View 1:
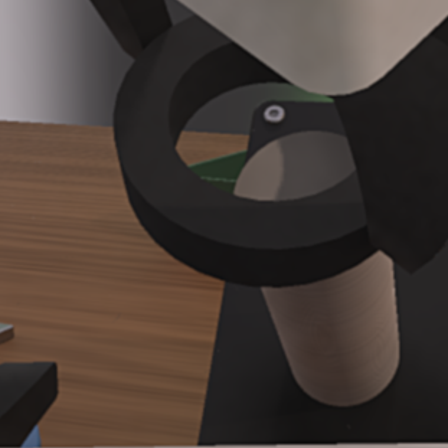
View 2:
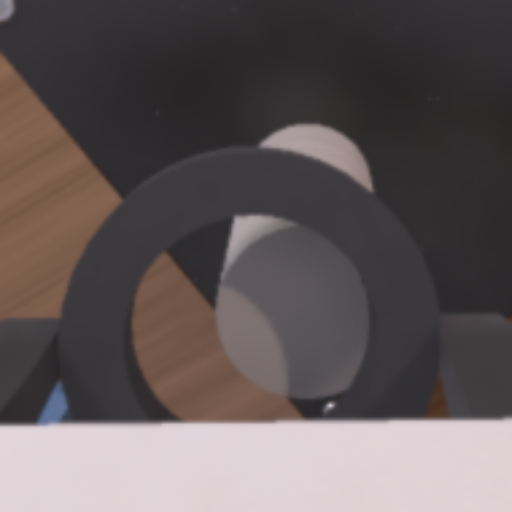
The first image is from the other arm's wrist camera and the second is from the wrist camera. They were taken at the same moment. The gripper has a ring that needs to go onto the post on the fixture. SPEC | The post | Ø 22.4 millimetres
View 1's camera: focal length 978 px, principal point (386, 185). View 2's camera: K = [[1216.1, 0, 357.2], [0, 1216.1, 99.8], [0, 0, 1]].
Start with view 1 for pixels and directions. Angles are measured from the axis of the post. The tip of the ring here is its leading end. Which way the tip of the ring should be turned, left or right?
It should be turned to the right.
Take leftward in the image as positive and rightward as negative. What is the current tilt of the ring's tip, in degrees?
9°
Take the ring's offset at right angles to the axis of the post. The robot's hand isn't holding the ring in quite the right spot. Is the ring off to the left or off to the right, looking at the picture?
It's off to the left.
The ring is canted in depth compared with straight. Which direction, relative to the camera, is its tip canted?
Toward the camera
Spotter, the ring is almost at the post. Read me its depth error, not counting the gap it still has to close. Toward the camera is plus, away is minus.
-5.5 mm
